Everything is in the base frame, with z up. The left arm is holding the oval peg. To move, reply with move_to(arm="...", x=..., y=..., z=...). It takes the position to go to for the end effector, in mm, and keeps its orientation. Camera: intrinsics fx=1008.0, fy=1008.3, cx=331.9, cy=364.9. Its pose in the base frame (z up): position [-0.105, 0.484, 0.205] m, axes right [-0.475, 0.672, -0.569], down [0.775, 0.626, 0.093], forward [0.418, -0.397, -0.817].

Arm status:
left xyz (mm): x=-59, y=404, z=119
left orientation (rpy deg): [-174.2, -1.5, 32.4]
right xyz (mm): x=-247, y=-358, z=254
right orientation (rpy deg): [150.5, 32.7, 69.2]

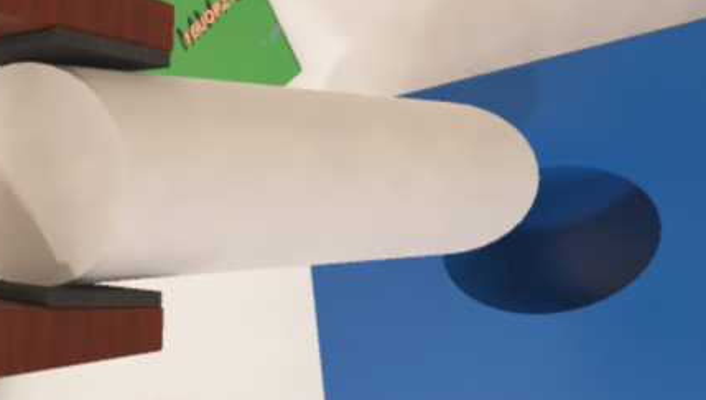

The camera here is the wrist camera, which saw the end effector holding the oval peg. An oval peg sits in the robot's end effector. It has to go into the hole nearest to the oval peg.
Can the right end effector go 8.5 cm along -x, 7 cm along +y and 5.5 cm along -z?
move_to(arm="right", x=-332, y=-288, z=199)
